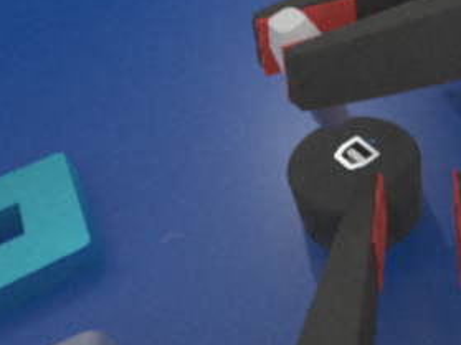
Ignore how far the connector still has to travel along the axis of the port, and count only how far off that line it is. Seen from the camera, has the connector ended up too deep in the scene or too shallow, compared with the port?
Too shallow

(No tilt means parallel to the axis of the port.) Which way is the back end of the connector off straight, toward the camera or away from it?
Toward the camera, by 3°.

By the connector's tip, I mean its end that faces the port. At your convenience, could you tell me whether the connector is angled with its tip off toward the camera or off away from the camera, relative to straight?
Away

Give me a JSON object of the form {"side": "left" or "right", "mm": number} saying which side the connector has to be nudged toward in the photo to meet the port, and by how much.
{"side": "right", "mm": 4.6}

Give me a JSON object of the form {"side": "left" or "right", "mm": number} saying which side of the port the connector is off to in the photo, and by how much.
{"side": "left", "mm": 4.6}

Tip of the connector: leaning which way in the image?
Right

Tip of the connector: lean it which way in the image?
Left

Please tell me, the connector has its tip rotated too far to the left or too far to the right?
Too far to the right.
